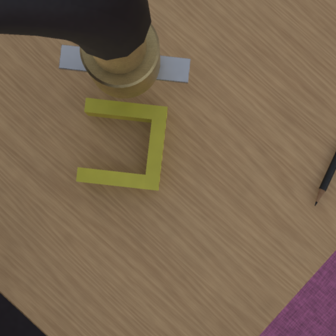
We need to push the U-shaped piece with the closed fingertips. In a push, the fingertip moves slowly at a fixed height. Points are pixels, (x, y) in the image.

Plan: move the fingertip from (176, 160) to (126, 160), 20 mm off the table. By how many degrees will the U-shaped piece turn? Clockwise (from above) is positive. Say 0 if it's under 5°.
21
